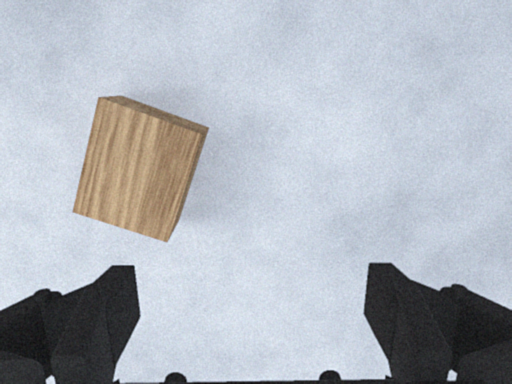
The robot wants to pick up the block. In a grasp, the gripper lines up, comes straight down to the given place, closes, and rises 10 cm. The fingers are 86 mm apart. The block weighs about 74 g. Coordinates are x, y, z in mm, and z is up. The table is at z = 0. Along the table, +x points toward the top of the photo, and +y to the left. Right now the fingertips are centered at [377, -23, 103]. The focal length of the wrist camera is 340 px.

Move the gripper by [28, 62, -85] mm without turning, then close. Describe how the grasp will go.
It's held firmly, and lifts cleanly.

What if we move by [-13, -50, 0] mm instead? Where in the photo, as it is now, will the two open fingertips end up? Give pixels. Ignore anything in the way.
[271, 319] and [490, 316]

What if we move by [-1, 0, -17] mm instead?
[151, 271] and [352, 269]

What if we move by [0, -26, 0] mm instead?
[208, 291] and [434, 288]

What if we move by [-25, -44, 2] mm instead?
[254, 348] and [472, 345]

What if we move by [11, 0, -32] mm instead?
[157, 230] and [345, 228]

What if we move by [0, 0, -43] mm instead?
[165, 241] and [337, 239]

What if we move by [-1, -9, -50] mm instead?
[187, 237] and [352, 235]
